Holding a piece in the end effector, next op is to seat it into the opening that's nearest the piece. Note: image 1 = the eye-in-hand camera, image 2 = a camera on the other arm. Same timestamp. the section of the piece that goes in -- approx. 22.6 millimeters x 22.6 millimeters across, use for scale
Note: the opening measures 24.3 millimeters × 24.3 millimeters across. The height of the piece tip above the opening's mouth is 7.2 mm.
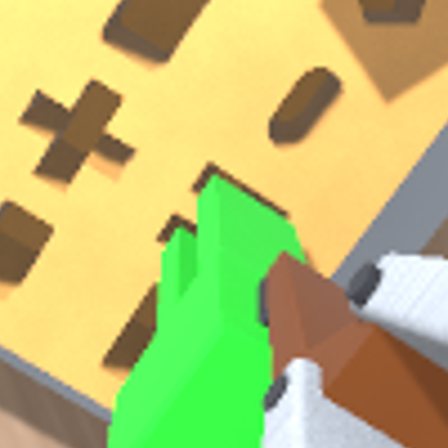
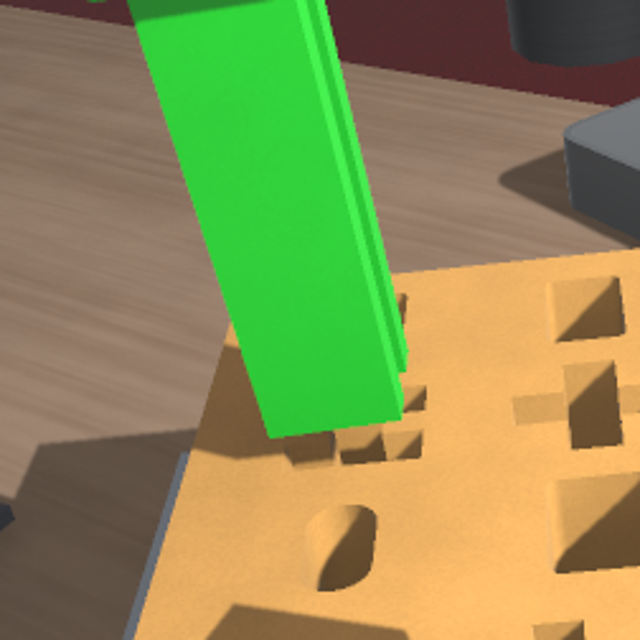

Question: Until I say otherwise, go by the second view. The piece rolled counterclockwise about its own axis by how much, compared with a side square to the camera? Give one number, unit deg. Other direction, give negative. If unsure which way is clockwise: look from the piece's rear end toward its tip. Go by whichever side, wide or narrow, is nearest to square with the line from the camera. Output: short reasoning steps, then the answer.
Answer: Across its tip, its midline runs from (277, 402) to (405, 384)
Square to the camera, that would run from (277, 409) to (404, 376)
So it's rolled about 13° clockwise
=> -13

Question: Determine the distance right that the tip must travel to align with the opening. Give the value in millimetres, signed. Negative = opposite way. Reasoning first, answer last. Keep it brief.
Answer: Tip at (341, 393), opening at (356, 426)
Gap along the axis ≈ 7.2 mm
Pushed straight in, it lands at (349, 428)
Its miss has a component of 7.5 px left
Scale that way ≈ 5.7 px/mm
Offset = 7.5 / 5.7 = 1.3 mm
=> 1.3

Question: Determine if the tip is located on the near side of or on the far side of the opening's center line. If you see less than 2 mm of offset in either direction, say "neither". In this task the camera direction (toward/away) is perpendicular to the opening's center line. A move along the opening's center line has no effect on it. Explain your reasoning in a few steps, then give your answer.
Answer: The second view: tip at (341, 393), opening at (356, 426)
The first view: tip at (228, 237), opening at (223, 227)
Let g be the gap along the axis, d the offset away from the second view's camera, and s the offset to the right in the second view
s ≈ -1.3 mm
In the second view it looks 6.1 mm out along the axis: 0.86 g + 0.51 d = 6.1
In the first view it looks 2.4 mm out along the axis: 0.29 g + 0.91 d - 0.31 s = 2.4
Solving: g = 7.1 mm, d = -0.1 mm
=> neither
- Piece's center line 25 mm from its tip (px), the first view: (231, 273)
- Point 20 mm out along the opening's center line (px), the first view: (221, 253)
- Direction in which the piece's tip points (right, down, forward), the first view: [-0.03, -0.45, 0.89]
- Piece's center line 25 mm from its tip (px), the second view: (304, 262)
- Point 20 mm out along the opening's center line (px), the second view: (334, 325)
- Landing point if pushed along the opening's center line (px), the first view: (228, 229)

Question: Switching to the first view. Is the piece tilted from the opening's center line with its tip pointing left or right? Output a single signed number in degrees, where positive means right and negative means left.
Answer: -3
